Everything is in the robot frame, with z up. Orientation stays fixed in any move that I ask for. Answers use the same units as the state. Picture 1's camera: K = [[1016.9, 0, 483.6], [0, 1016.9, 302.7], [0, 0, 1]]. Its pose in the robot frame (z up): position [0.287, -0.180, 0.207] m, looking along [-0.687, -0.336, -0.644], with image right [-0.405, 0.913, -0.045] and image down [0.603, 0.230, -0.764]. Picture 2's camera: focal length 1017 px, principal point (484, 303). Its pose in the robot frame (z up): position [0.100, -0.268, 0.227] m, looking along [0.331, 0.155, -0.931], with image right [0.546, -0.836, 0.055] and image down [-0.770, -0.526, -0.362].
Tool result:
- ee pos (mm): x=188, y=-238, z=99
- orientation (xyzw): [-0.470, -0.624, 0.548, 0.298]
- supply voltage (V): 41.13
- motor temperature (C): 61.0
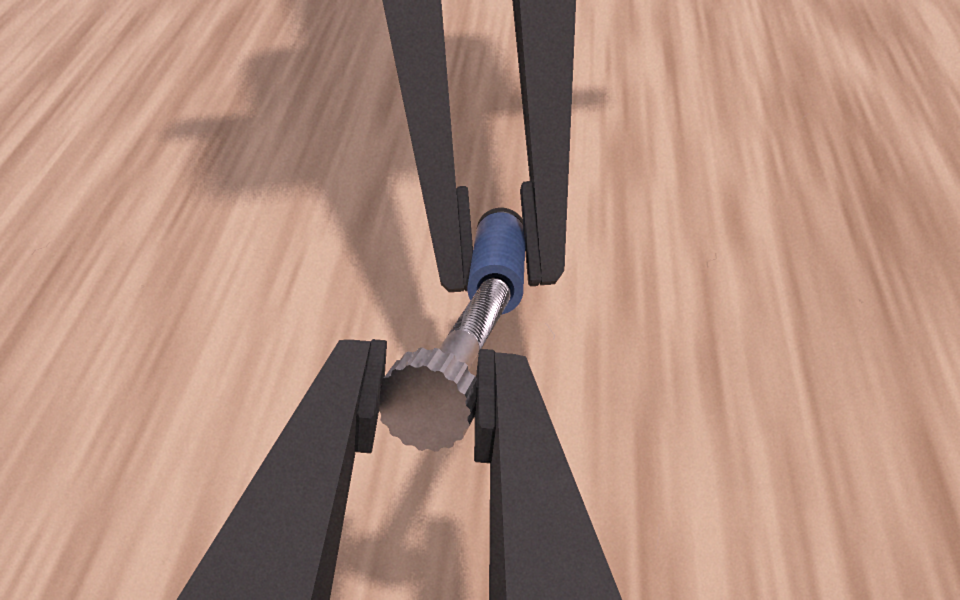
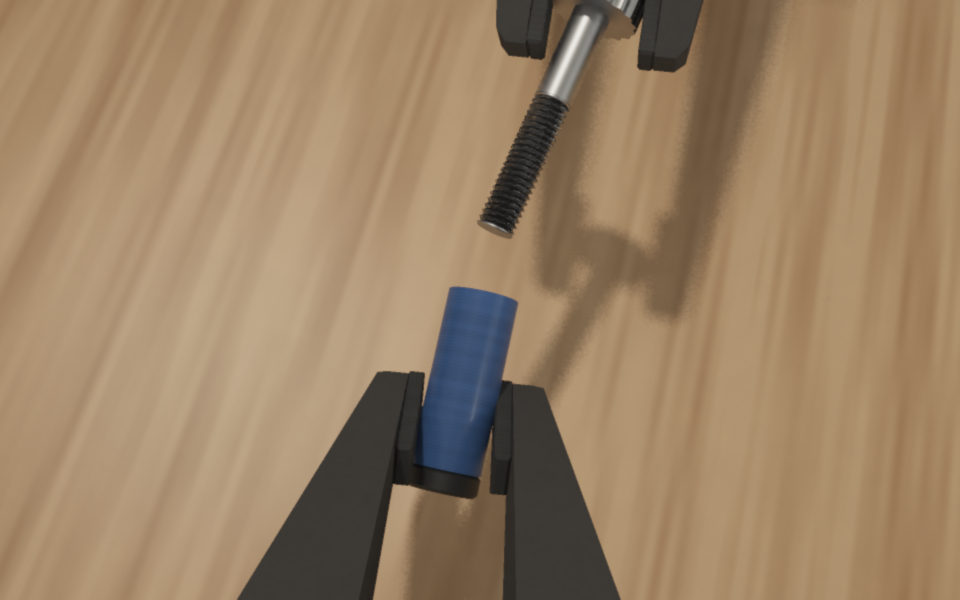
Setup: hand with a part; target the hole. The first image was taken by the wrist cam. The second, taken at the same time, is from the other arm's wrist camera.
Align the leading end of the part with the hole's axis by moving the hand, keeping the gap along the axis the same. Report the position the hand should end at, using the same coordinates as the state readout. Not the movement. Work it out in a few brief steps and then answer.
Now at x=188, y=-238, z=99
Move by x=1, y=0, z=-4
x: 188 + 1 = 189
y: -238 + 0 = -238
z: 99 - 4 = 95
=> x=189, y=-238, z=95
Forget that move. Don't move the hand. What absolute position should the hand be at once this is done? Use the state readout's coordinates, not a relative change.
x=188, y=-238, z=99
